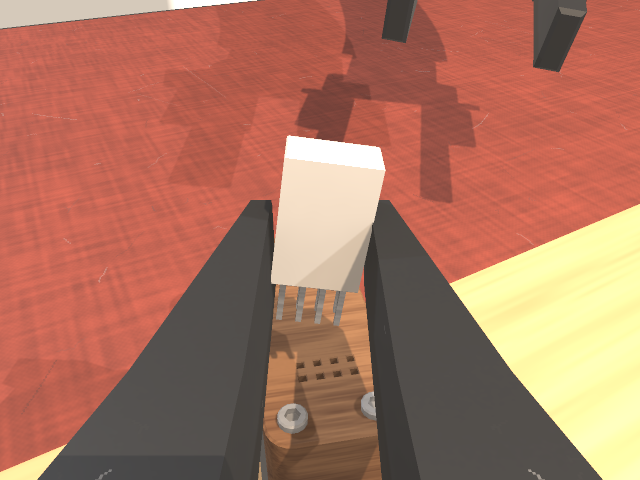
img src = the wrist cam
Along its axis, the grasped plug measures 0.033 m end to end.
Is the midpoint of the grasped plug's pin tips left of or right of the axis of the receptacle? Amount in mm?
Left, 3.7 mm

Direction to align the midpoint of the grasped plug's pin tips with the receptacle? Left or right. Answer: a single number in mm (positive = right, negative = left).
3.7

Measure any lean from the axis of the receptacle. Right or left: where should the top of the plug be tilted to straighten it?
left

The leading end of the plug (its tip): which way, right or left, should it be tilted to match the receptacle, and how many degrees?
Right, 8°

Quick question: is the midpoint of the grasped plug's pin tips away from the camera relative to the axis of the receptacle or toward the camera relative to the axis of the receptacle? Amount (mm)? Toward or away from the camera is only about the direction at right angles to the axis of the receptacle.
Toward, 1.0 mm

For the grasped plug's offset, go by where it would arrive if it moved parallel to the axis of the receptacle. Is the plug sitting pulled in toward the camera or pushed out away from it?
Pulled in toward the camera, 1.0 mm.

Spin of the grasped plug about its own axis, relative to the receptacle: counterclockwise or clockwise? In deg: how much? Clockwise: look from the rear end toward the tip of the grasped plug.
Clockwise, 10°

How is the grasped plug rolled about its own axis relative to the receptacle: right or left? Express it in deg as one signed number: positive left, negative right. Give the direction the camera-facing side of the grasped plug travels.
10

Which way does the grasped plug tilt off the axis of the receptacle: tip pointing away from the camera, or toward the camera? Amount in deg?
Toward, 2°

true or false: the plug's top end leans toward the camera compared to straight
false

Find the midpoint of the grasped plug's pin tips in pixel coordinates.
(307, 314)

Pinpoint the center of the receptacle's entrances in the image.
(327, 367)

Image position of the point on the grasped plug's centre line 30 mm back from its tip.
(331, 168)

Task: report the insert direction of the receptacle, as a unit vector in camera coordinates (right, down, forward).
[0.00, 0.82, 0.58]

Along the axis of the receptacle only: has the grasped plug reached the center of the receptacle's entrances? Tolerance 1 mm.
No

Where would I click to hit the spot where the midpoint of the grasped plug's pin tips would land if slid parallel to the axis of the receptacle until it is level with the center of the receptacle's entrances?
(308, 371)
